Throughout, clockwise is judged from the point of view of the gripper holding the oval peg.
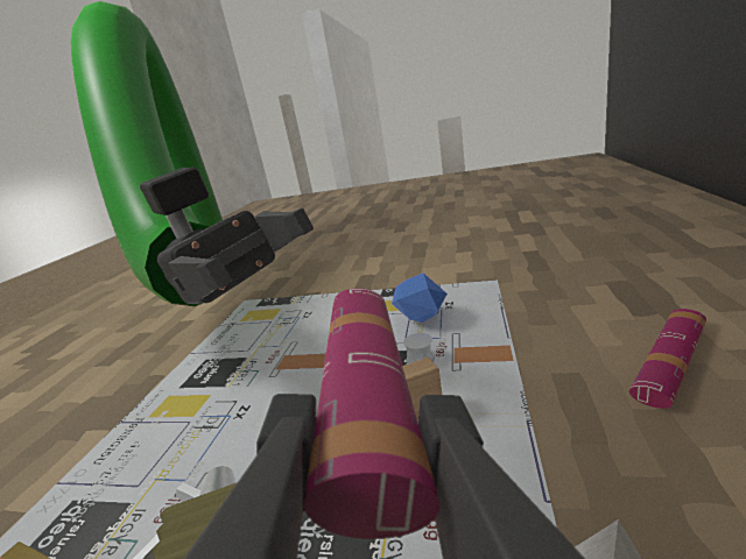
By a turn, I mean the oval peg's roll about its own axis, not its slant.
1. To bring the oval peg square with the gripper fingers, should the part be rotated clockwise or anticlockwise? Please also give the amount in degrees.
Anticlockwise, 3°
